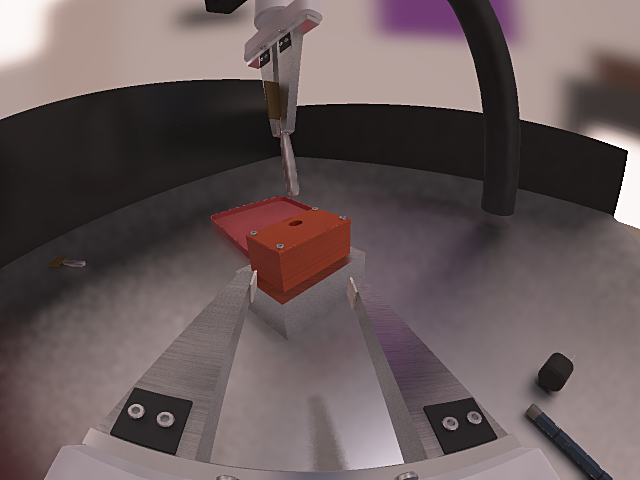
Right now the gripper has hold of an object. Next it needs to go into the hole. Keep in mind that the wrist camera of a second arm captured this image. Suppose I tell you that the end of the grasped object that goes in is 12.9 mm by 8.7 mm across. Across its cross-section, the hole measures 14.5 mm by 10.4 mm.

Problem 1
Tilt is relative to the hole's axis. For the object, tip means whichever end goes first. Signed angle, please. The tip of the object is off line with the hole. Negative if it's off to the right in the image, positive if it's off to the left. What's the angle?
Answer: -5°
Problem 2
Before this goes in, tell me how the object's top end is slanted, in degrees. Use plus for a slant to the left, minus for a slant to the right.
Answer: +5°
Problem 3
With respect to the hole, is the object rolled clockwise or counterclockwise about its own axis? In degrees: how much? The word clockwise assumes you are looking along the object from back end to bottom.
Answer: Unclear from this view: somewhere between 14 degrees clockwise and 20 degrees counterclockwise. I'd look again from closer, or from another side.
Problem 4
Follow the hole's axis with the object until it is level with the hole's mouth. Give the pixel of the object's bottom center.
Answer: (295, 219)
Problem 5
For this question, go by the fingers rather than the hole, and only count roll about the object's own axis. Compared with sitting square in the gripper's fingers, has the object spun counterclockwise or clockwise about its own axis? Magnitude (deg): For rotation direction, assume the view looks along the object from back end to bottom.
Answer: Hard to tell from this view: somewhere between 28 degrees clockwise and 6 degrees counterclockwise. A closer look or another angle would help.
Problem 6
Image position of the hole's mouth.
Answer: (295, 223)
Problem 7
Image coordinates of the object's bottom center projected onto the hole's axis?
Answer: (293, 198)
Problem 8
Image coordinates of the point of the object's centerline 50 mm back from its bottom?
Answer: (285, 143)
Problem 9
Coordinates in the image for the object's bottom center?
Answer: (294, 195)
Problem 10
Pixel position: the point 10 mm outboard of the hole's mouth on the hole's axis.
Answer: (294, 213)
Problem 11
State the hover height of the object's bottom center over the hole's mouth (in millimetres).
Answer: 23.9 mm
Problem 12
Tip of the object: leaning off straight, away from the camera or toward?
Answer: Toward
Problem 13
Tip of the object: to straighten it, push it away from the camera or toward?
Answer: Away
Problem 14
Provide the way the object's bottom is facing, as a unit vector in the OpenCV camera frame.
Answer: [0.15, 0.98, 0.15]
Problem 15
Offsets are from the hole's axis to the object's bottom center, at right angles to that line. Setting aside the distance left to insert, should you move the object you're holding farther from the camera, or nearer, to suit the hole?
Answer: Nearer
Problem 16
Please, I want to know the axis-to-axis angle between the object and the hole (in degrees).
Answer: 19 degrees
